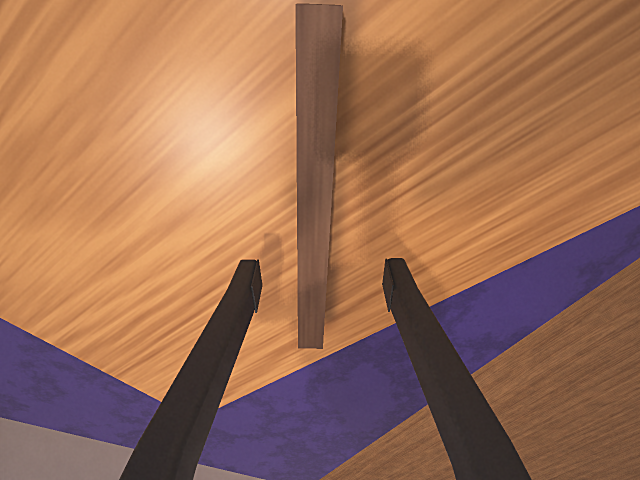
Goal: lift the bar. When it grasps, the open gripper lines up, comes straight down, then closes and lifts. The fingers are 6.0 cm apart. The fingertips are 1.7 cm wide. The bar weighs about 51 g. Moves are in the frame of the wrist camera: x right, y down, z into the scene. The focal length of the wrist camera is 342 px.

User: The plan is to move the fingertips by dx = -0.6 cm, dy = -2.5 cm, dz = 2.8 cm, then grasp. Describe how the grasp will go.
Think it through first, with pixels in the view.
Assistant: Open fingertips: (258, 223) and (363, 222)
Their height above the table: 1.4 cm
Way in: clear.
The fingers overlap it by 0.9 cm from their tips.
Width at the pads: 1.8 cm
Once gripped, the pads press on it head-on.
Weight: about 51 g
Center of mass: (313, 219), 0.1 cm horizontally from the middle of where it's gripped
The pads can hold that.
Answer: It's held firmly, and lifts cleanly.
